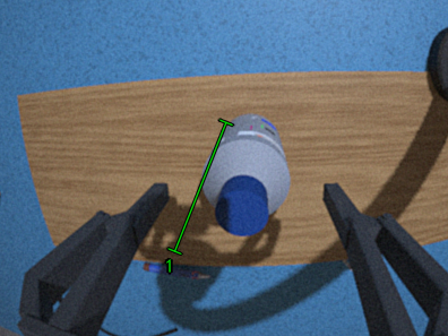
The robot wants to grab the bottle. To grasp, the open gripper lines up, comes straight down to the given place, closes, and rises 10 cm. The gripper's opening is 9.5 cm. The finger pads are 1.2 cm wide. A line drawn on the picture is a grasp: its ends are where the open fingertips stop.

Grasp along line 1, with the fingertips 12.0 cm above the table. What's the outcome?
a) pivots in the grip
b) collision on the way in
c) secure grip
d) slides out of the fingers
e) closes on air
e
